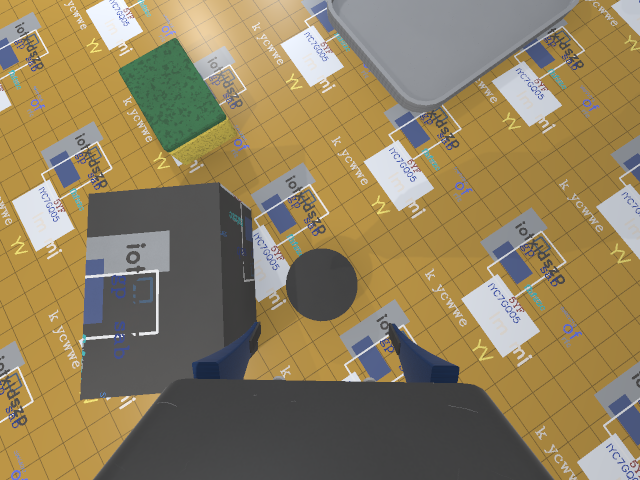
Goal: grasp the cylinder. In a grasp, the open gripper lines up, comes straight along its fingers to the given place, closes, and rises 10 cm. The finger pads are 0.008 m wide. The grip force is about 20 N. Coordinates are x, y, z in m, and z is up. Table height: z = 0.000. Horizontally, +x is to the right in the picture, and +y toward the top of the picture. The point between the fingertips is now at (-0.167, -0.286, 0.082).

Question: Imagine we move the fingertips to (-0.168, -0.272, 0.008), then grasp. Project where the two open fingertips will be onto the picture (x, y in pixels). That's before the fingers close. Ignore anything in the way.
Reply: (281, 293) and (366, 294)

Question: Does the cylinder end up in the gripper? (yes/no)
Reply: yes
